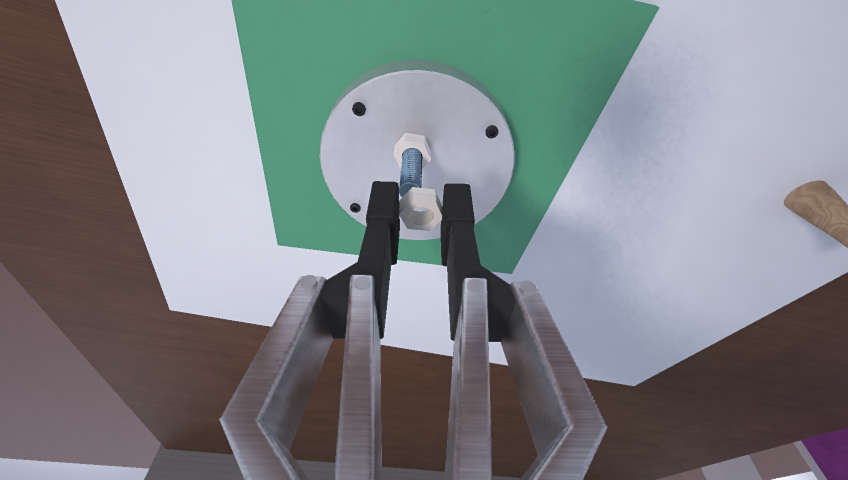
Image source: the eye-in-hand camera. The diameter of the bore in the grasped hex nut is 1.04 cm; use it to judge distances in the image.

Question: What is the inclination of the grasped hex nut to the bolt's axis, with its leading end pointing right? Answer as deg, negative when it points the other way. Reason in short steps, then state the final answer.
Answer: Leading end at [420, 202]
10 mm back along its center line: [421, 219]
If it were straight, that would be at [420, 218]
The difference has a component of 1.3 px right
At about 2.47 px/mm, that's 1.3 / 2.47 = 0.5 mm
Its back end leans asin(0.5 / 10) = 3° that way, so its leading end points left
Answer: -3
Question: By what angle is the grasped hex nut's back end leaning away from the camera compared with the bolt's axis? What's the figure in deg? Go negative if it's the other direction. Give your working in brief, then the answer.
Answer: Leading end at [420, 202]
10 mm back along its center line: [421, 219]
If it were straight, that would be at [420, 218]
The difference has a component of 1.1 px away from the camera
At about 1.87 px/mm, that's 1.1 / 1.87 = 0.6 mm
Its back end leans asin(0.6 / 10) = 3° that way, so its leading end points toward the camera
Answer: 3
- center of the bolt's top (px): [410, 192]
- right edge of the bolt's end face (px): [421, 193]
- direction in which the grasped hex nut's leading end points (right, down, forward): [-0.04, -0.77, 0.64]
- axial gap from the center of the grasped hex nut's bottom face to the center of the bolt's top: 6.4 mm
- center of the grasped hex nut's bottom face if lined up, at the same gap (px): [409, 201]
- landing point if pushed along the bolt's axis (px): [420, 193]
